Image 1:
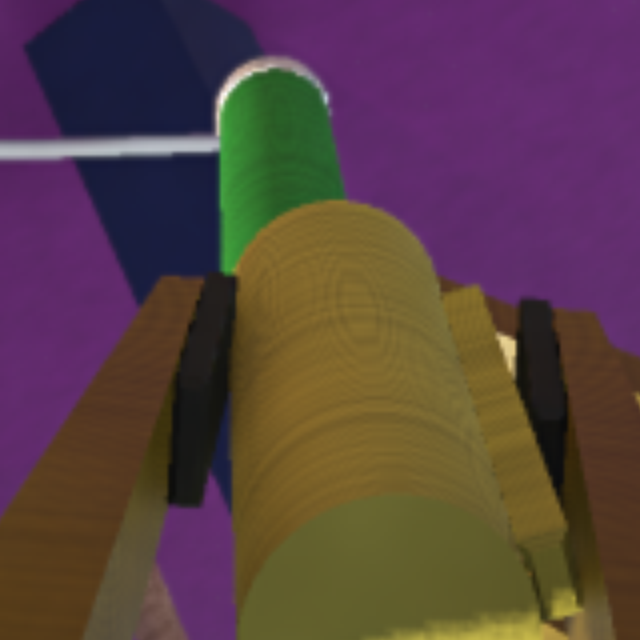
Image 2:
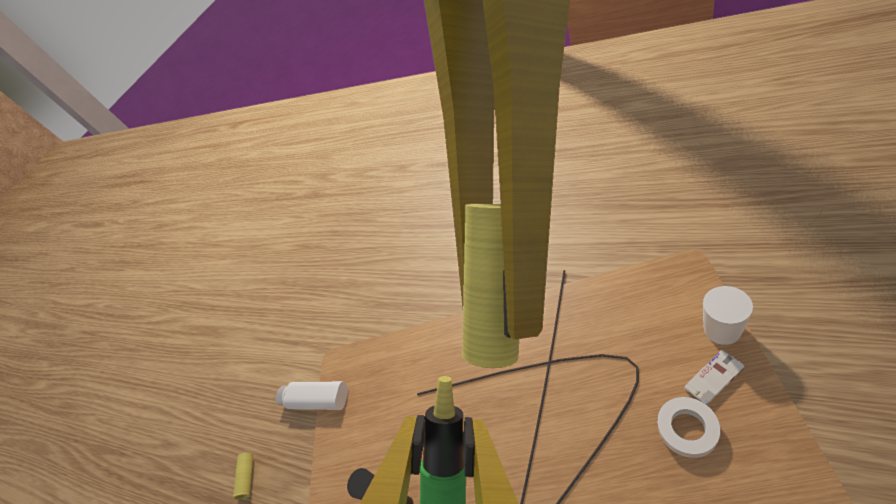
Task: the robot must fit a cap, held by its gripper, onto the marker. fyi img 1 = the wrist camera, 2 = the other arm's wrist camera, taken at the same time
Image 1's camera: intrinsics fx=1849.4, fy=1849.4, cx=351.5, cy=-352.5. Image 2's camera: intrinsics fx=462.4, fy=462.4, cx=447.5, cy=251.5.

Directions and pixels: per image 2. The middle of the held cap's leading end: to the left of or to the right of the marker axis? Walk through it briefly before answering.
Leading end at [490, 357], marker at [444, 379]
Gap along the axis ≈ 4.1 mm
Pushed straight on, it lands at [489, 372]
Its miss has a component of 44.5 px right
Scale that way ≈ 4.02 px/mm
Offset = 44.5 / 4.02 = 11.1 mm
=> Right

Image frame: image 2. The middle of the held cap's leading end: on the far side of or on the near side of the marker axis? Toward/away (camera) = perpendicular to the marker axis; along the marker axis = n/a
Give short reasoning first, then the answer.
Image 2: leading end at [490, 357], marker at [444, 379]
Image 1: leading end at [333, 303], marker at [312, 450]
Let g be the gap along the axis, d the offset away from image 2's camera, and s the offset to the right in image 2
s ≈ 11.1 mm
In image 2 it looks 5.5 mm out along the axis: 0.91 g + 0.42 d - 0.02 s = 5.5
In image 1 it looks 2.5 mm across the axis (right is positive): -0.81 d + 0.59 s = 2.5
Solving: g = 4.0 mm, d = 5.0 mm
=> Far side
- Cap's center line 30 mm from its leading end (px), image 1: [374, 548]
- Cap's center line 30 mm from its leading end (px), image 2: [494, 239]
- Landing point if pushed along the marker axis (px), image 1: [329, 278]
